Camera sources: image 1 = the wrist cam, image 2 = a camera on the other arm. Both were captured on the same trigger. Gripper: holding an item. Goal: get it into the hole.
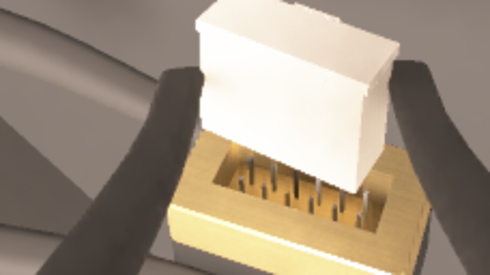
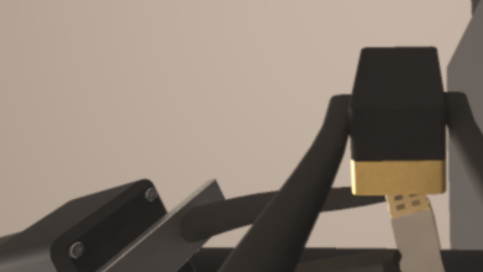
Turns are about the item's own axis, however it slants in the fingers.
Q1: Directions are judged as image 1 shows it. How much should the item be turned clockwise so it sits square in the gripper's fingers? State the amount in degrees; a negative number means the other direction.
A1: -30.1
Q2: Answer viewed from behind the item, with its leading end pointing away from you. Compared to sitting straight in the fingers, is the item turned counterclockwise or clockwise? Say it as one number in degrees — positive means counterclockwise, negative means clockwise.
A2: -30.1
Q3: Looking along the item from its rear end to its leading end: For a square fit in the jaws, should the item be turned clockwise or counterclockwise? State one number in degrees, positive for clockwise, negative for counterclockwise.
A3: -30.1
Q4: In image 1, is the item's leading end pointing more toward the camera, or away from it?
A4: away
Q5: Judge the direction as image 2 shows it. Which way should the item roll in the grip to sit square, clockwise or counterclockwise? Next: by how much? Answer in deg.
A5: clockwise, 30.1 degrees
